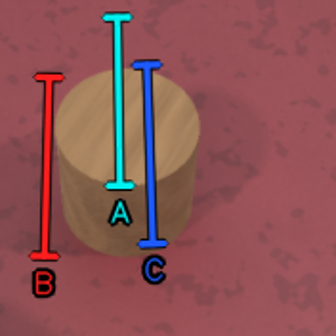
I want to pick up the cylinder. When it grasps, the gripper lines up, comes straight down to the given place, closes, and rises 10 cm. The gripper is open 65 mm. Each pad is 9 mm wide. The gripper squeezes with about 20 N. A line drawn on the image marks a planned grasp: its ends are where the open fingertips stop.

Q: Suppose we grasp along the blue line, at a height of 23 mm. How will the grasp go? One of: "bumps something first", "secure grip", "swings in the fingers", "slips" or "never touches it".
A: secure grip
